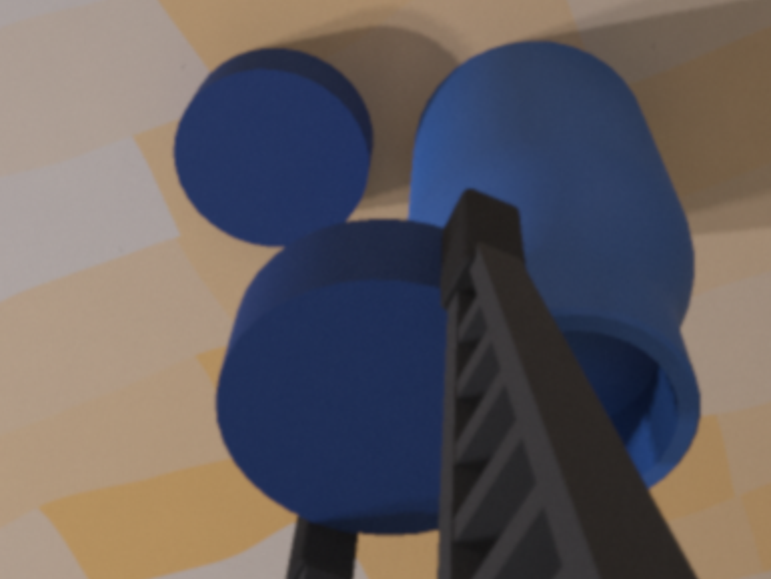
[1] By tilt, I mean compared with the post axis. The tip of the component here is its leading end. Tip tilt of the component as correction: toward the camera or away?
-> As correction, the tip should be tilted 3° away from the camera.
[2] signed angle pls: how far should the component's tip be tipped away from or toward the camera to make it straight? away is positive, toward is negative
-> +3°
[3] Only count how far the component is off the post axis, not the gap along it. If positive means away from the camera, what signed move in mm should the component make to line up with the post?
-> +17.4 mm
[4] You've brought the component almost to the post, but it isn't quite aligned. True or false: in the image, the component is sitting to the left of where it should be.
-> True
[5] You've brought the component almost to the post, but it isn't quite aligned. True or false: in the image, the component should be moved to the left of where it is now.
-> False
